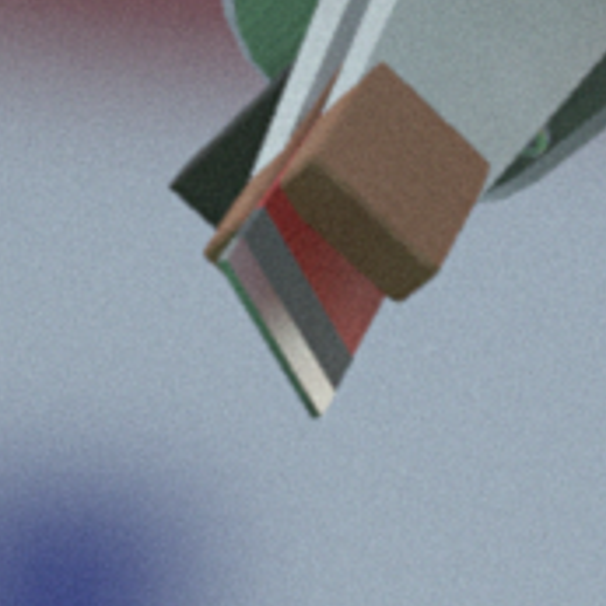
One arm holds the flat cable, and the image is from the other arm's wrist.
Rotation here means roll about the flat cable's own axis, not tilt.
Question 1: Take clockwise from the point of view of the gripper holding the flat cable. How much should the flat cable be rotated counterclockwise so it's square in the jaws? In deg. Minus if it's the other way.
-18
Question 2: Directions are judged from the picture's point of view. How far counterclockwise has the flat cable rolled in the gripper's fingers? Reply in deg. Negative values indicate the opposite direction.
-18
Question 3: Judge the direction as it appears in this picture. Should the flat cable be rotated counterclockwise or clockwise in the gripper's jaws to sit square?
Counterclockwise
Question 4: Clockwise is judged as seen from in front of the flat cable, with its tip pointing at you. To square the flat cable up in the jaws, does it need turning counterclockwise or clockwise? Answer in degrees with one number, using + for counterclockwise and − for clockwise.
18
